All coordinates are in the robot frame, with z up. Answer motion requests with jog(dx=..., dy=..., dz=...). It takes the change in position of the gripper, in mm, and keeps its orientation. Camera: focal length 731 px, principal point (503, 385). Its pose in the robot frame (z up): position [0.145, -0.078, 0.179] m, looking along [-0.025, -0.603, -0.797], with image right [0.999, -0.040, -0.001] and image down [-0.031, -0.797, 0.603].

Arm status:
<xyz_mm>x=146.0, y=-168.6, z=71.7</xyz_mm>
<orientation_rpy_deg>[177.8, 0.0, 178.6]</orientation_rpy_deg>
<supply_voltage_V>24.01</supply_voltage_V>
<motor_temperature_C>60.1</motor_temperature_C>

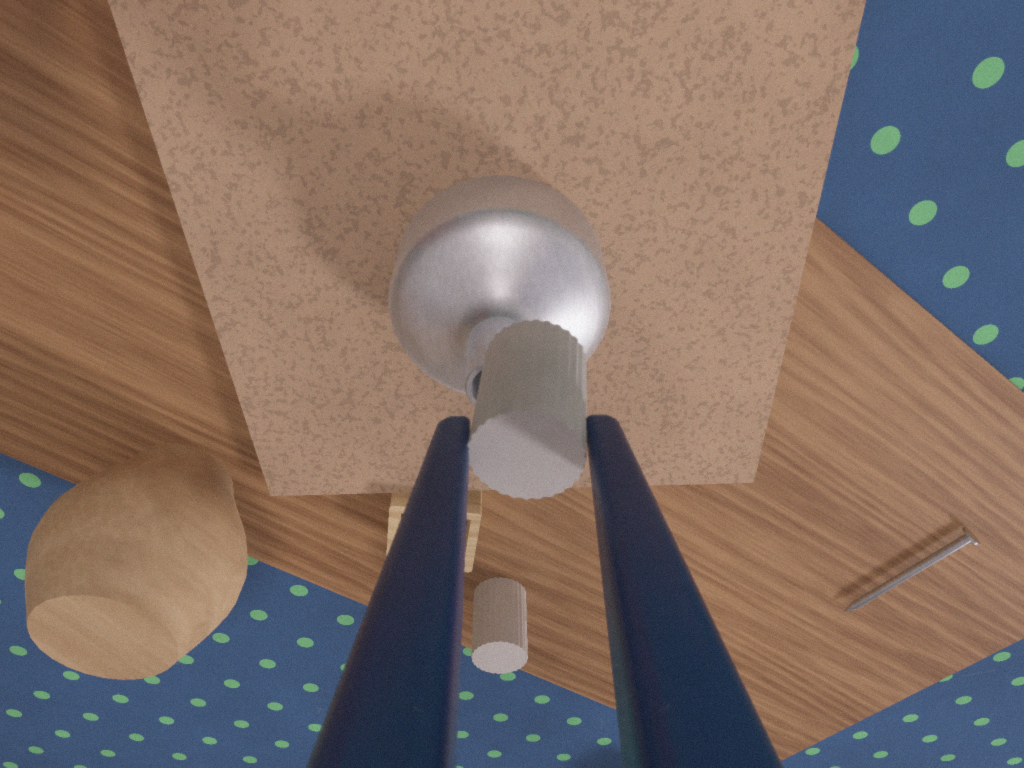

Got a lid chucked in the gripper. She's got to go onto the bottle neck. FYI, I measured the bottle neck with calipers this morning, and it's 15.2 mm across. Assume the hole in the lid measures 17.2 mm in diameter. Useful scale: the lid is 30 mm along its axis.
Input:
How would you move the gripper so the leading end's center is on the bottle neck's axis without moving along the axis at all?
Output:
jog(dx=-8.2, dy=-8.5, dz=0.0)
